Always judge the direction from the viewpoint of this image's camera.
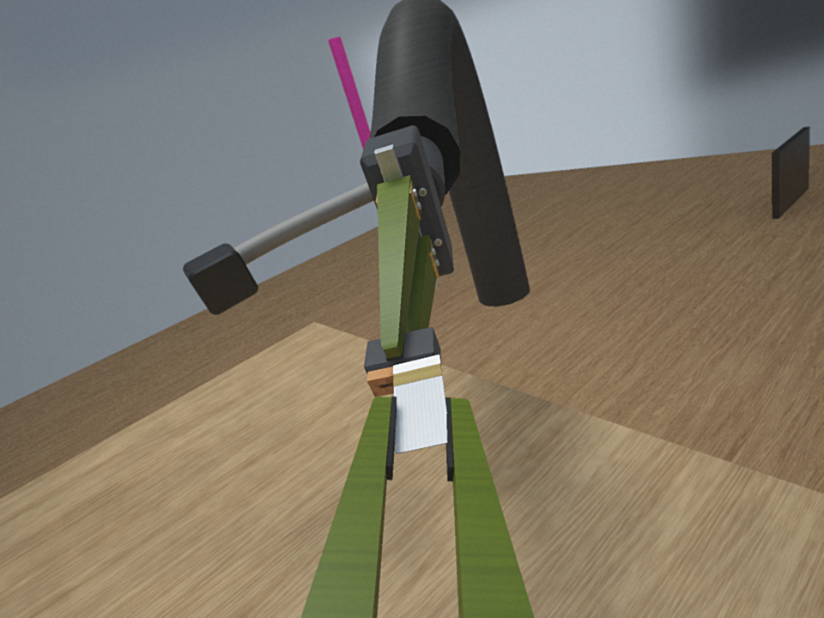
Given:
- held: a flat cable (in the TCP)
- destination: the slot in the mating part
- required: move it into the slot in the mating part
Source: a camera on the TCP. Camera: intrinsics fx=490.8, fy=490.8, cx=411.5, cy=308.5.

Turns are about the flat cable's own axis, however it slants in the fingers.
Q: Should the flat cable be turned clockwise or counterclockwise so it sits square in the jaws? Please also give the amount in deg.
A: 16° clockwise
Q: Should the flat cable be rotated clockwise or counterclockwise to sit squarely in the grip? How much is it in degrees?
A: 16° clockwise
